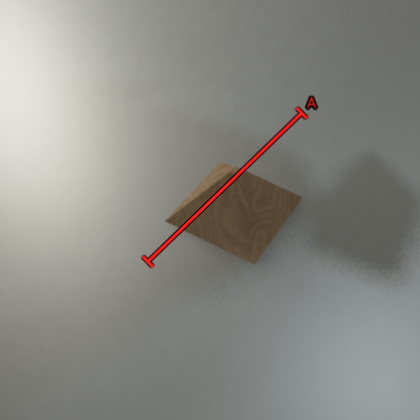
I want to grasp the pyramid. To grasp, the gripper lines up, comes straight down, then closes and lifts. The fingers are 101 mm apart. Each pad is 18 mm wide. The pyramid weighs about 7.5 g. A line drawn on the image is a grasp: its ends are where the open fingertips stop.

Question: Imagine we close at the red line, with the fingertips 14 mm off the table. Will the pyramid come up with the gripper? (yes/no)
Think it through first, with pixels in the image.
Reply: Open fingertips: (147, 261) and (301, 113)
Way in: clear.
The fingers overlap it by 7 mm from their tips.
They meet a corner or a slope.
That's too steep for friction to hold.
Answer: no
